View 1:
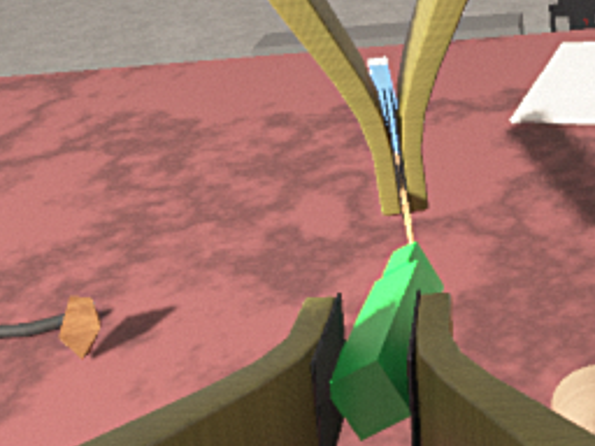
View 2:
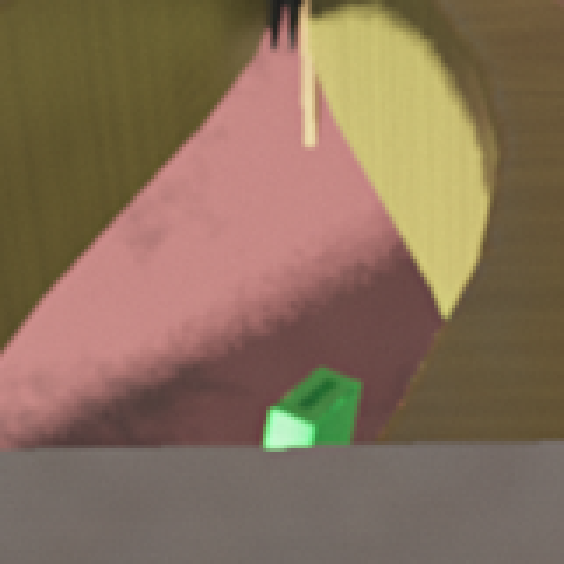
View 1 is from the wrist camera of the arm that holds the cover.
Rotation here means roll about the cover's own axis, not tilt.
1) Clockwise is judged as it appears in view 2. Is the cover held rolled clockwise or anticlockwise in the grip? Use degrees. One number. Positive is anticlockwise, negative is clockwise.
-28.1

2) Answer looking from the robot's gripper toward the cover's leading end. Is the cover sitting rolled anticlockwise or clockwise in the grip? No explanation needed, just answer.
Anticlockwise

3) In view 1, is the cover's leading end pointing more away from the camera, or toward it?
Away

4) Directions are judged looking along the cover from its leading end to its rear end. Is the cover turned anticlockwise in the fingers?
No
